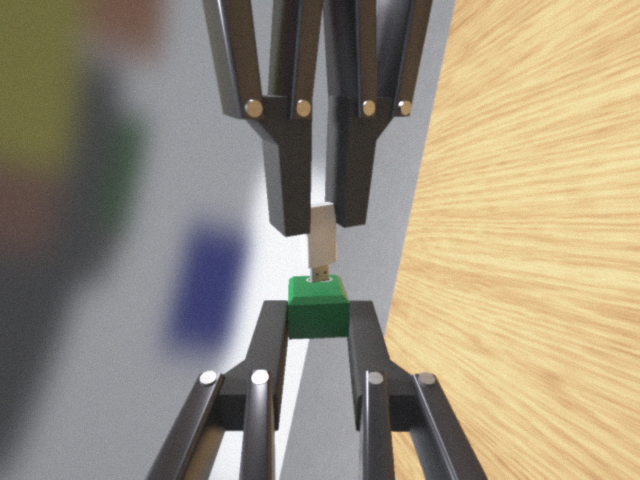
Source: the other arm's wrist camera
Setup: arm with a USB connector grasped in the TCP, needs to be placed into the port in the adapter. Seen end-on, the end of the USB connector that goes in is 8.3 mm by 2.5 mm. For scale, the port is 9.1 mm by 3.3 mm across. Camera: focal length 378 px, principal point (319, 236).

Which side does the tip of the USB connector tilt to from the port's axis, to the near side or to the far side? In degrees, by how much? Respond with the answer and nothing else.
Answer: 3 degrees to the far side
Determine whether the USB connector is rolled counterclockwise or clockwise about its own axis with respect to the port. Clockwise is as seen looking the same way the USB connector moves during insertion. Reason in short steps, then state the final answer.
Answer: Across its tip, its midline runs from (310, 282) to (328, 277)
Matched to the port, that would run from (309, 280) to (330, 279)
So it's rolled about 28° counterclockwise
Answer: counterclockwise
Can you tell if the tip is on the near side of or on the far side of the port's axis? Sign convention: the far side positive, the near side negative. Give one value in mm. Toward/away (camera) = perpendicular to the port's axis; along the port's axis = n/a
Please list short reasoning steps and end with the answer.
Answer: Tip at (319, 280), port at (319, 279)
Gap along the axis ≈ 2.5 mm
Pushed straight in, it lands at (319, 286)
Its miss has a component of 6.5 px to the near side
Scale that way ≈ 0.9 px/mm
Offset = 6.5 / 0.9 = 7.2 mm
Answer: -7.2
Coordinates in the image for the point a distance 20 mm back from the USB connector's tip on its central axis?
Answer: (318, 231)
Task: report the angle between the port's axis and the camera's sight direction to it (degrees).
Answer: 69
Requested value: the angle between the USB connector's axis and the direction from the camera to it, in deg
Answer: 66
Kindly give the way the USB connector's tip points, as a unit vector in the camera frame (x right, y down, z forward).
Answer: [0.02, 0.95, 0.30]
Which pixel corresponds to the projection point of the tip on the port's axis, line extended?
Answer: (319, 273)
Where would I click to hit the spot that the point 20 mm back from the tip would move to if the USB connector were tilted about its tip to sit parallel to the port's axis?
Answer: (319, 230)
